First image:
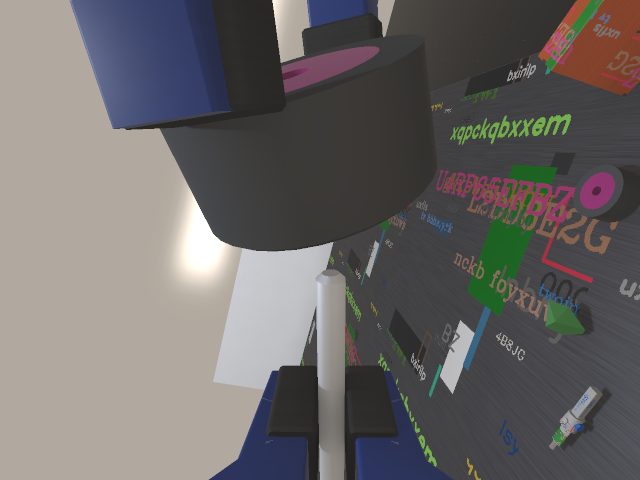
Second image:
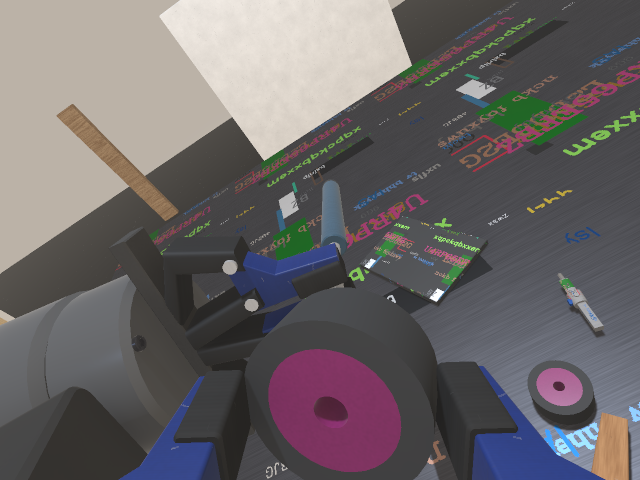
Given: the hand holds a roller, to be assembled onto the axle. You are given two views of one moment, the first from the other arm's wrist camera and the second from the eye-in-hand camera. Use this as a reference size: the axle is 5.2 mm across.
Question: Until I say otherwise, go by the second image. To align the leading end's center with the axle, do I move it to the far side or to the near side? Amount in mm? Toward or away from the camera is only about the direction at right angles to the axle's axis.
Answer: 3.0 mm to the far side
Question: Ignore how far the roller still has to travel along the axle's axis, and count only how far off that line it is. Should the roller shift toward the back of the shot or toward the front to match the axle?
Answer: Toward the back
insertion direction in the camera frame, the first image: [0.02, 0.95, 0.32]
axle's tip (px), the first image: (330, 272)
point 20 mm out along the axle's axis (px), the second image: (341, 390)
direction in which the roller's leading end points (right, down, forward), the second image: [0.34, -0.24, 0.91]
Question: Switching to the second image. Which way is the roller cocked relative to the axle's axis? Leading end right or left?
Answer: right
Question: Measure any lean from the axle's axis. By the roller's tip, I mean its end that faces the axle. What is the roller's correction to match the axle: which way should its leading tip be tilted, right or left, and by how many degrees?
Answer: Left, 18 degrees
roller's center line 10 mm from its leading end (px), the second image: (341, 387)
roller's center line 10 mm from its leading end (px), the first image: (302, 128)
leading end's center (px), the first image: (319, 185)
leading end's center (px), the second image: (353, 362)
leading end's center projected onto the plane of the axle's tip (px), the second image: (350, 326)
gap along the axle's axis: 14.5 mm
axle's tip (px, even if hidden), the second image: (339, 336)
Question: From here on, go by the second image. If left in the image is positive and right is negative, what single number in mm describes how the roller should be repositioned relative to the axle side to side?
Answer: +3.2 mm
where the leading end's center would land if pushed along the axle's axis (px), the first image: (320, 264)
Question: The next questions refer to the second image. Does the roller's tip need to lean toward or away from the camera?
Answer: It needs to lean toward the camera.
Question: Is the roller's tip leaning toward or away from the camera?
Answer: It's leaning away from the camera.
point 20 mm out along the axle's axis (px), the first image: (329, 154)
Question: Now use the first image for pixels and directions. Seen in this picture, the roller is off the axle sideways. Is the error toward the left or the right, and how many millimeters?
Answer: Toward the left, 1.7 mm
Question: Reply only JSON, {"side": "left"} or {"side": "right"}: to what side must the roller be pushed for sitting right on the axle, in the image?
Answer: {"side": "right"}
